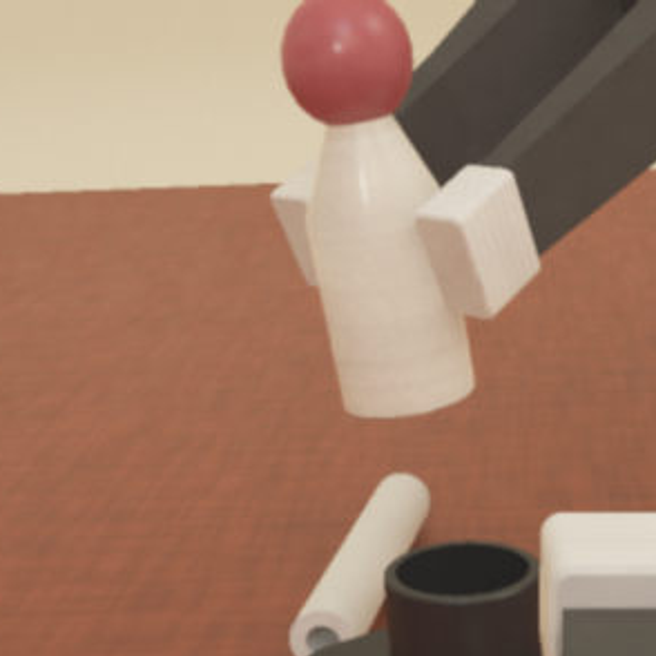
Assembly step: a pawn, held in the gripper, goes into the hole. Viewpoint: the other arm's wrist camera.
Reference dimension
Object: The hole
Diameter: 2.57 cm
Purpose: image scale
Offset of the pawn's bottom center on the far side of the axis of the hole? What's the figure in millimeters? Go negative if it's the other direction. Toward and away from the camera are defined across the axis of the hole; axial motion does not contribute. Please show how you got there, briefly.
Bottom at x=409, y=397, hole at x=462, y=568
Gap along the axis ≈ 35.0 mm
Pushed straight in, it lands at x=421, y=581
Its miss has a component of 9.8 px to the near side
Scale that way ≈ 2.07 px/mm
Offset = 9.8 / 2.07 = 4.7 mm
Answer: -4.7
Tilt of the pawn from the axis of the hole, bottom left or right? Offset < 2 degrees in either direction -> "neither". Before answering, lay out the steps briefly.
Bottom at x=409, y=397
50 mm back along its center line: x=353, y=93
If it were straight, that would be at x=389, y=88
The difference has a component of 36.3 px left
At about 6.31 px/mm, that's 36.3 / 6.31 = 5.8 mm
Its top leans asin(5.8 / 50) = 7° that way, so its bottom points right
Answer: Right
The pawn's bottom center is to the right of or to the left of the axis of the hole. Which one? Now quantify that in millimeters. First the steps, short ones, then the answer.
Bottom at x=409, y=397, hole at x=462, y=568
Gap along the axis ≈ 35.0 mm
Pushed straight in, it lands at x=421, y=581
Its miss has a component of 41.4 px left
Scale that way ≈ 5.31 px/mm
Offset = 41.4 / 5.31 = 7.8 mm
Answer: Left, 7.8 mm
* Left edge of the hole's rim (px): x=395, y=572
